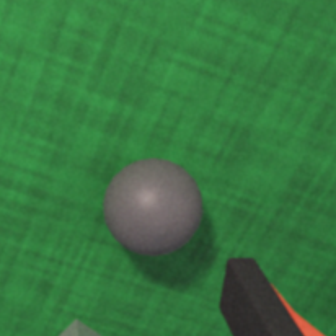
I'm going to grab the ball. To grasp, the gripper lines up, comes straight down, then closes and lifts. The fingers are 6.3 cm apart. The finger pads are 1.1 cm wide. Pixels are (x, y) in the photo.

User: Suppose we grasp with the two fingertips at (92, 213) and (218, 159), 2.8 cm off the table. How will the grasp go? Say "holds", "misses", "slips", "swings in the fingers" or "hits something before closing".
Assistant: holds
